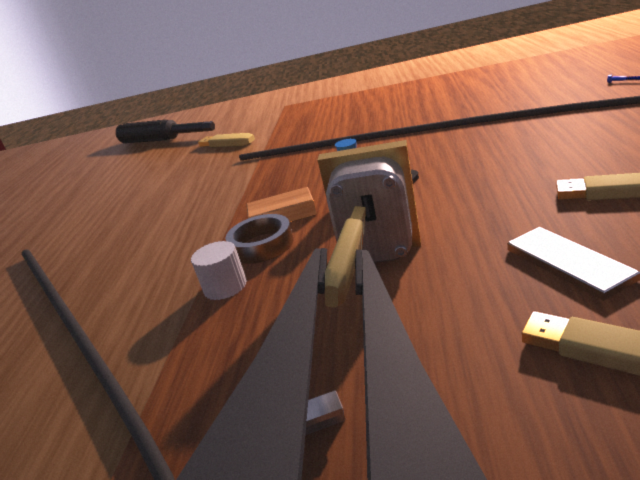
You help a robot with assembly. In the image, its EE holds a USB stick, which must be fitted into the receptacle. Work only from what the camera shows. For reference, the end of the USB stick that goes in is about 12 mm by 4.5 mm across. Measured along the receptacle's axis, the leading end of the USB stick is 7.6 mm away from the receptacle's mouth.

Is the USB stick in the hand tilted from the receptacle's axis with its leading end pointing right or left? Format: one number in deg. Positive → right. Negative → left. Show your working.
Leading end at (359, 219)
50 mm back along its center line: (333, 292)
If it were straight, that would be at (350, 291)
The difference has a component of 17.7 px left
At about 3.03 px/mm, that's 17.7 / 3.03 = 5.8 mm
Its back end leans asin(5.8 / 50) = 7° that way, so its leading end points right
Answer: 7
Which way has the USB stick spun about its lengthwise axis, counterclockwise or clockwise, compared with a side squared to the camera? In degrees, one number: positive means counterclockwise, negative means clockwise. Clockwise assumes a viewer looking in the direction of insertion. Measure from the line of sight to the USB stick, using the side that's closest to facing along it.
15
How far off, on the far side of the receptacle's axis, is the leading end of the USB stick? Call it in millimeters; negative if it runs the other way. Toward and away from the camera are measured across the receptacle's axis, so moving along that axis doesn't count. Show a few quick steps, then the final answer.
Leading end at (359, 219), receptacle at (368, 208)
Gap along the axis ≈ 7.6 mm
Pushed straight in, it lands at (360, 210)
Its miss has a component of 3.4 px away from the camera
Scale that way ≈ 2.12 px/mm
Offset = 3.4 / 2.12 = 1.6 mm
Answer: 1.6
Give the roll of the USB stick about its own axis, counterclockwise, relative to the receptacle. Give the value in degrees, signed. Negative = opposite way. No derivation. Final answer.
-13
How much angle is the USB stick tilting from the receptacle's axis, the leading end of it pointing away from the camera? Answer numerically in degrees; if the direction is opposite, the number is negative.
-2
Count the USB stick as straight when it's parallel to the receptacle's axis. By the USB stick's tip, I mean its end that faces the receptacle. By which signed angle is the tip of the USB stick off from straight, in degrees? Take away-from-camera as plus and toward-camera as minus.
-2°
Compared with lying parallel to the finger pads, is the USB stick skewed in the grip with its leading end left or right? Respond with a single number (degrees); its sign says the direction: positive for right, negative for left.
11
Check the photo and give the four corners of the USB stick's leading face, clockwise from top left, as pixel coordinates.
(354, 205), (365, 207), (364, 232), (353, 231)
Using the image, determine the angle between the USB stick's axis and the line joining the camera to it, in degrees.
31°
